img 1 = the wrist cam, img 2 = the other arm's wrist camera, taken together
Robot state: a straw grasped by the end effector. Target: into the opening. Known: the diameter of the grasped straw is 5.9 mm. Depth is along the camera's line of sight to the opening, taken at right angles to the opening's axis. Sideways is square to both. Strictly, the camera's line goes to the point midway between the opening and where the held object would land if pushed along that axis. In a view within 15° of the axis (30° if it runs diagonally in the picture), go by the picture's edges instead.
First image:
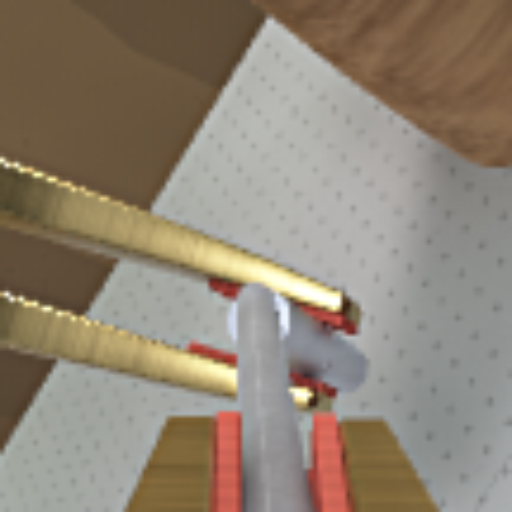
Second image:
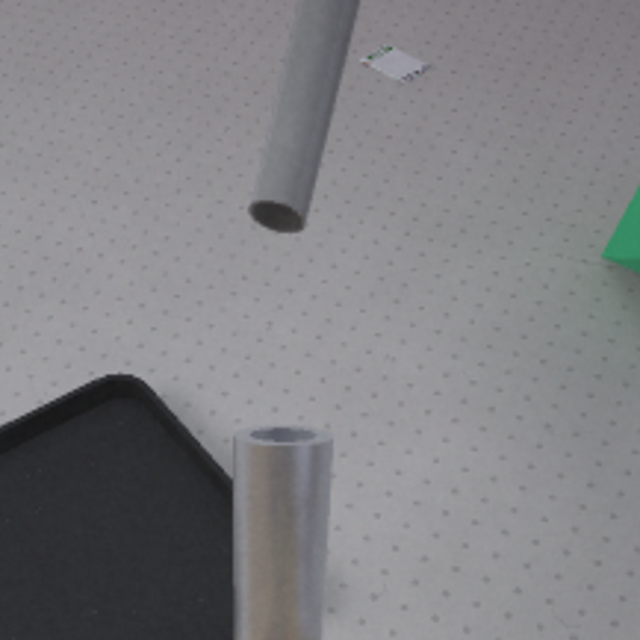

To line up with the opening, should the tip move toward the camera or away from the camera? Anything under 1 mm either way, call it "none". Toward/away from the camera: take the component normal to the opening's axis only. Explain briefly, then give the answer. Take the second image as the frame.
The second image: tip at (277, 217), opening at (283, 434)
The first image: tip at (256, 301), opening at (258, 320)
Let g be the gap along the axis, d the offset away from the second image's camera, and s the offset to the right in the second image
s ≈ -1.2 mm
In the second image it looks 20.5 mm out along the axis: 0.98 g + 0.19 d = 20.5
In the first image it looks 1.7 mm out along the axis: 0.33 g - 0.93 d - 0.17 s = 1.7
Solving: g = 19.9 mm, d = 5.4 mm
Final answer: toward
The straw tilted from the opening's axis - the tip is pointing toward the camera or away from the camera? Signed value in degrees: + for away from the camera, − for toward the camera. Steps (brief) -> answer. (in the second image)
If it were straight, the straw would be seen about 92° from end-on
It's seen about 115° from end-on
Its back end leans 115 - 92 = 23° away from the camera, so its tip points toward the camera
Final answer: -23
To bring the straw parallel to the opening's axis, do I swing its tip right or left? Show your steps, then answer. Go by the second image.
Tip at (277, 217)
10 mm back along its center line: (302, 112)
If it were straight, that would be at (279, 90)
The difference has a component of 23.6 px right
At about 10.44 px/mm, that's 23.6 / 10.44 = 2.3 mm
Its back end leans asin(2.3 / 10) = 13° that way, so its tip points left
Final answer: right
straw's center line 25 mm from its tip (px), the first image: (259, 335)
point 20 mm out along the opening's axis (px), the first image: (220, 297)
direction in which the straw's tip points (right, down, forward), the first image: [0.03, -0.33, 0.94]
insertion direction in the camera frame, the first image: [0.34, 0.03, 0.94]
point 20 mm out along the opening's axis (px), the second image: (289, 212)
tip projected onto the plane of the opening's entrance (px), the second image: (272, 424)
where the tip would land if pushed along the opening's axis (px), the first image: (291, 323)
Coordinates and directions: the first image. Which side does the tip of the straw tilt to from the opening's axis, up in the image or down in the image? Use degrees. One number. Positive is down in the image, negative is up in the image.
-8
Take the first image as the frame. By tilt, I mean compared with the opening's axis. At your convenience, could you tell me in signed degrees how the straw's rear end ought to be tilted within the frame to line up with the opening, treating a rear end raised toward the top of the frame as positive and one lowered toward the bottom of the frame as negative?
+8°
